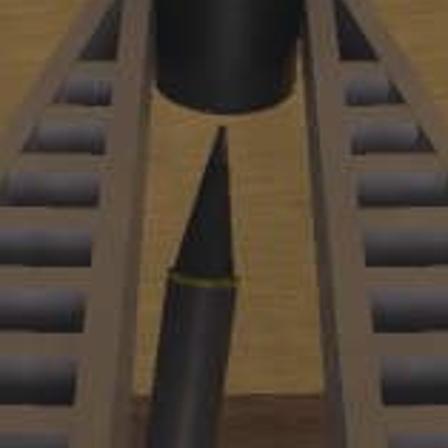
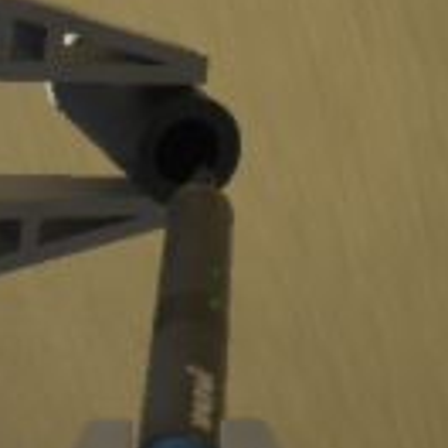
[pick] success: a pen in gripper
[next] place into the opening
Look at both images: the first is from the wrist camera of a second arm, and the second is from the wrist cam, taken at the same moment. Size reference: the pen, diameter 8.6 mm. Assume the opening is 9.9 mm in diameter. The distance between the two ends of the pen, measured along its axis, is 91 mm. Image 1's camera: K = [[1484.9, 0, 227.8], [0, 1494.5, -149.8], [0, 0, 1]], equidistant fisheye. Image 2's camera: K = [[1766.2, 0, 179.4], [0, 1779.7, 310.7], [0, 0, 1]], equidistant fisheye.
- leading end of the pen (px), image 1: (222, 125)
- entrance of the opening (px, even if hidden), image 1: (224, 83)
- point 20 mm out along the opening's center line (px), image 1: (217, 230)
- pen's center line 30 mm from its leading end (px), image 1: (190, 371)
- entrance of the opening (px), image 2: (188, 153)
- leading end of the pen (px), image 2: (204, 165)
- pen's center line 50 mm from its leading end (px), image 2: (191, 324)
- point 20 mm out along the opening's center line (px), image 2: (244, 200)
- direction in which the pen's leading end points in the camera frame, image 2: [0.04, -0.43, 0.90]
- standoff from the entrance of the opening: 5.6 mm
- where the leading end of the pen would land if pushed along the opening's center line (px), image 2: (190, 153)
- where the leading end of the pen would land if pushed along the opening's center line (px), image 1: (224, 83)
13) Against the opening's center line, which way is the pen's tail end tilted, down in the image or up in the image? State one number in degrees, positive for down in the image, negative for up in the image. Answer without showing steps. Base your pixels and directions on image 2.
1
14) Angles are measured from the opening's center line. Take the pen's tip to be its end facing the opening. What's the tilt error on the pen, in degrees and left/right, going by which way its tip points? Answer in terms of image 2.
24° right
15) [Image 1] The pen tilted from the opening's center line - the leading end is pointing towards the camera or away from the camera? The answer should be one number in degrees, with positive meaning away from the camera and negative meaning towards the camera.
24
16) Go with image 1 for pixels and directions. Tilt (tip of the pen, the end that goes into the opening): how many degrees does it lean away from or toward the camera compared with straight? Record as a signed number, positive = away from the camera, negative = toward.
24°
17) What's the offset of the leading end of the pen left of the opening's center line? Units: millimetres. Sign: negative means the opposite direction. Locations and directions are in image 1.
-0.1
